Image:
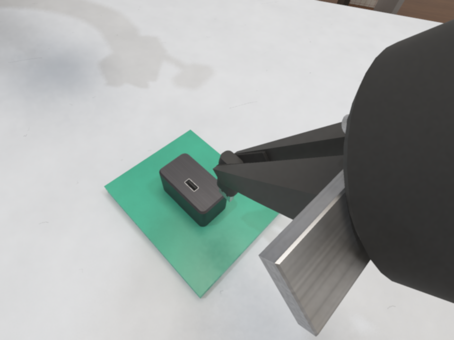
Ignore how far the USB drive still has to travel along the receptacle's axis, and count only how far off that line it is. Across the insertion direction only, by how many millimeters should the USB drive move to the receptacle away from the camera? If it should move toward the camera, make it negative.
+25 mm
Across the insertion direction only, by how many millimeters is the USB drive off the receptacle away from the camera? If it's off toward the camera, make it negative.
-25 mm
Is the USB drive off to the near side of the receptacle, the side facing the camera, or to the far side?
near
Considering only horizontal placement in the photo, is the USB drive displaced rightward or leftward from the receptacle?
It's displaced rightward.
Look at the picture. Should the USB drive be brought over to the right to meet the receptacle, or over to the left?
left
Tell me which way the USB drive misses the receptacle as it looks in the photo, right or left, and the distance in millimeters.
Right, 28 millimeters
